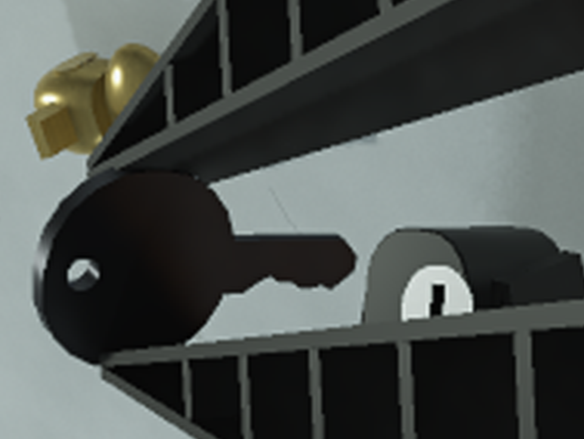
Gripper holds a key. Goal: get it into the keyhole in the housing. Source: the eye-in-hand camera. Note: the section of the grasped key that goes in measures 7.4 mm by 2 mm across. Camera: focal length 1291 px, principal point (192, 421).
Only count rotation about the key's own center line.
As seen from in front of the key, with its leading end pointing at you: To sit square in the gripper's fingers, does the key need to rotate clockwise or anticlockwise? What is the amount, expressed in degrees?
30 deg clockwise

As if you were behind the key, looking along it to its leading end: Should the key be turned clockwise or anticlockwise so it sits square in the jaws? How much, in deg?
30 deg anticlockwise

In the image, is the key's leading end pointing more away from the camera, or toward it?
Away

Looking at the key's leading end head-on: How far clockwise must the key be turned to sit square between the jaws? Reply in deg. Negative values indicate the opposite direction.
30

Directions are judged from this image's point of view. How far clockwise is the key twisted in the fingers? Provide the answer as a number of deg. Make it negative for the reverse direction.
30
